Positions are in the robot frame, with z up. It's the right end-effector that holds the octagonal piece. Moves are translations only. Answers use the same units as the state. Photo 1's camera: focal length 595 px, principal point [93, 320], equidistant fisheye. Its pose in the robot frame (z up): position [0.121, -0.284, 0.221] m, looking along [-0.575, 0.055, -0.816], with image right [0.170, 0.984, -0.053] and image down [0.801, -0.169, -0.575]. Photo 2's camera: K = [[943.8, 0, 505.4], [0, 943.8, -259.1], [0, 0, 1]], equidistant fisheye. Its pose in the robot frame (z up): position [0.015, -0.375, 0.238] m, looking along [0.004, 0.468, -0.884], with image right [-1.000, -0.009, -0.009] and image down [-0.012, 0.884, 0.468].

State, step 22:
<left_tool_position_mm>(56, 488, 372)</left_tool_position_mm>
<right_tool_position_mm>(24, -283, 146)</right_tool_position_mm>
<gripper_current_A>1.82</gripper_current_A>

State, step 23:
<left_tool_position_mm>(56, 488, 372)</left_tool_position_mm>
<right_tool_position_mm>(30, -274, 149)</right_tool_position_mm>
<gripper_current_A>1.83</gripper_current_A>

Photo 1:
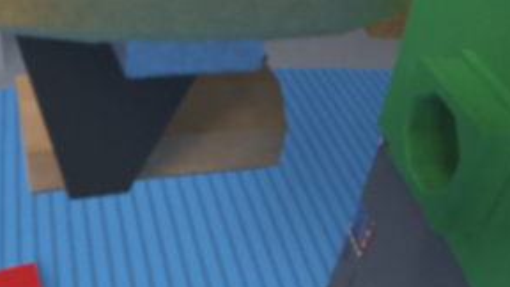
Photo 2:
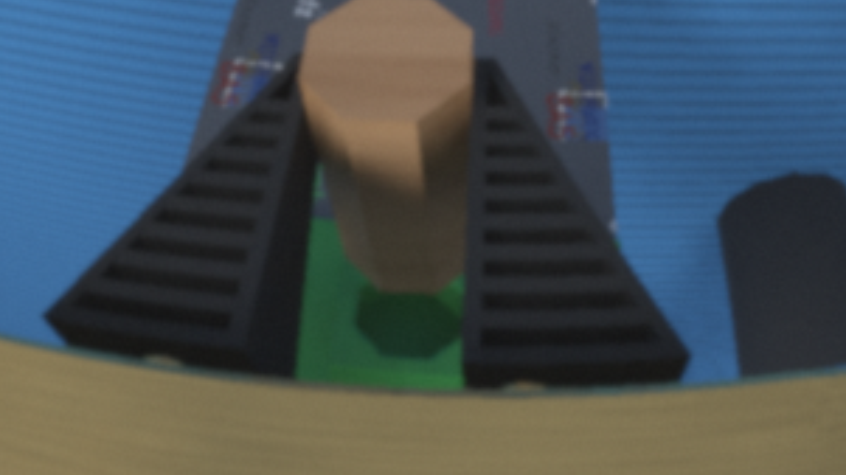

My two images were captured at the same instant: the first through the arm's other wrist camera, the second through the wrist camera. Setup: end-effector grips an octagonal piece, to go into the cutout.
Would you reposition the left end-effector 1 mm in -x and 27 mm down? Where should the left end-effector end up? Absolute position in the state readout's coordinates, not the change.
(55, 488, 345)

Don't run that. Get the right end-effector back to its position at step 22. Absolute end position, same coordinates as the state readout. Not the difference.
(24, -283, 146)

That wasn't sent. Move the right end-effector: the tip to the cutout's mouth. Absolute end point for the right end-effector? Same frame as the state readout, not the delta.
(34, -230, 141)
